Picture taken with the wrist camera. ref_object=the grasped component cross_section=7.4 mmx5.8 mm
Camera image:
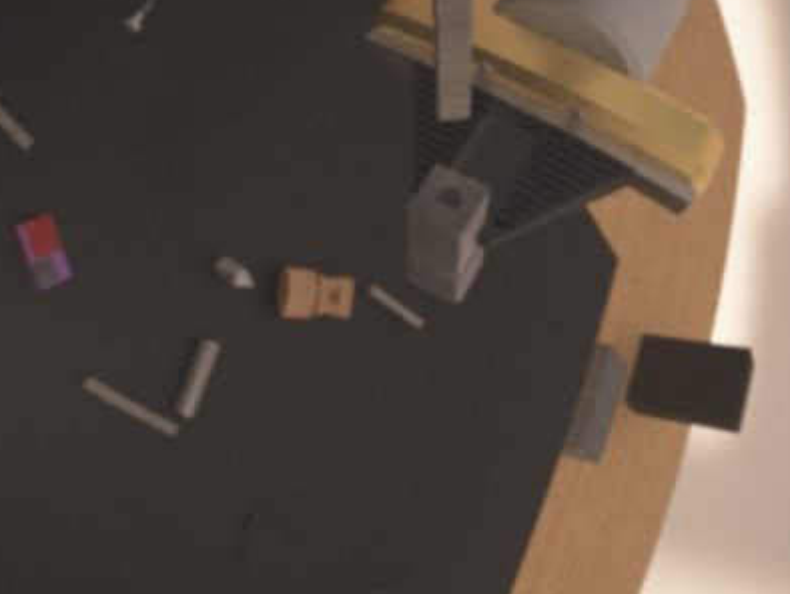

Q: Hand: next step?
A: Roll the grasped component 34° clockwise, as seen from its rear end. Then guide it straight in.
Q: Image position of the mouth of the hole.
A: (448, 198)
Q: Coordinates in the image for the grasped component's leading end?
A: (452, 112)
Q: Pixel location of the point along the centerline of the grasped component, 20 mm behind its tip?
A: (452, 48)
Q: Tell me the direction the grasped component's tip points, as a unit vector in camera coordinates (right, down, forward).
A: [0.02, 0.33, 0.94]
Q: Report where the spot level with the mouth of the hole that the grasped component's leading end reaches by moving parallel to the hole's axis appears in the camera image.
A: (448, 198)
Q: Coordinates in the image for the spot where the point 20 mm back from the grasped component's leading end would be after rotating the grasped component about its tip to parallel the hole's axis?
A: (455, 49)
